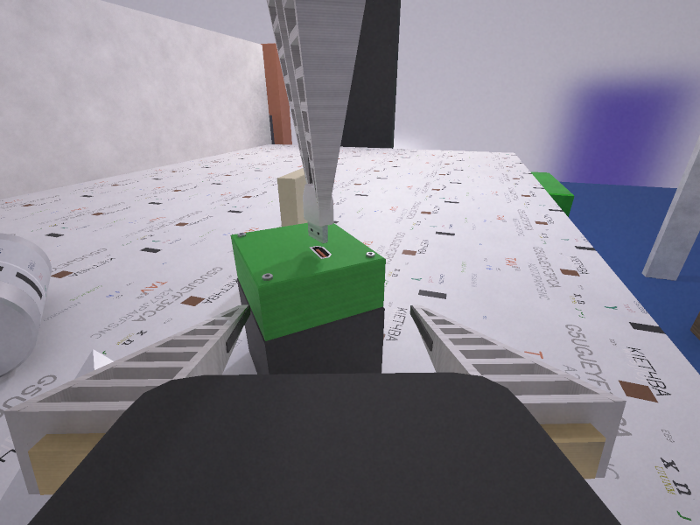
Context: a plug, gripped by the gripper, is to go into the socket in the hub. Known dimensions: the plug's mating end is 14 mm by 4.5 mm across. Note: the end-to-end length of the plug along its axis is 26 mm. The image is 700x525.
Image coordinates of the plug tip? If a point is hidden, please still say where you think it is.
[319, 238]
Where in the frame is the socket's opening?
[321, 251]
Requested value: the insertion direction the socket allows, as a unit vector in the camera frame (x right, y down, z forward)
[0.00, 0.90, 0.43]
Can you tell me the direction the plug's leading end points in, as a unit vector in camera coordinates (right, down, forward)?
[0.00, 0.91, 0.42]
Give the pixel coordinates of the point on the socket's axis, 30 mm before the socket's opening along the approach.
[318, 192]
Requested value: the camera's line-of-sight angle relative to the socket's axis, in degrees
66.5
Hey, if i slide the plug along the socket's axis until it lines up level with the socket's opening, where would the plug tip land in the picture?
[319, 250]
